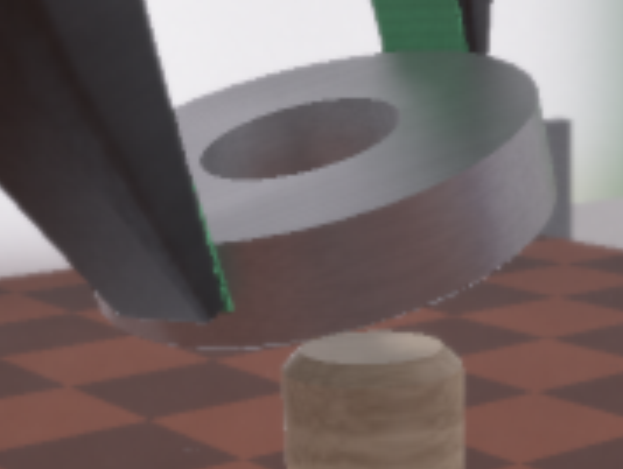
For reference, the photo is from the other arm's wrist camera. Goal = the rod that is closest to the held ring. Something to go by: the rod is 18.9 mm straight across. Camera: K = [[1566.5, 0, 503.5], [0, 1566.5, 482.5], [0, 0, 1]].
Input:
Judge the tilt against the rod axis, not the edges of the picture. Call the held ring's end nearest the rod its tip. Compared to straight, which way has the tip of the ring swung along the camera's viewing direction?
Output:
Away from the camera

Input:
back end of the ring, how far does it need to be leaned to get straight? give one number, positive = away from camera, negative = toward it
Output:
+13°

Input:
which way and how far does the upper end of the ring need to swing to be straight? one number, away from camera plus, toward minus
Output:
+13°

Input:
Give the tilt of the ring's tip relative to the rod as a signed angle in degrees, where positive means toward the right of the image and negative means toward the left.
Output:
+12°

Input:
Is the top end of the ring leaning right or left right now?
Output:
Left

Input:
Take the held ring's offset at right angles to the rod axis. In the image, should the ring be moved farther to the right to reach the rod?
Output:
Yes
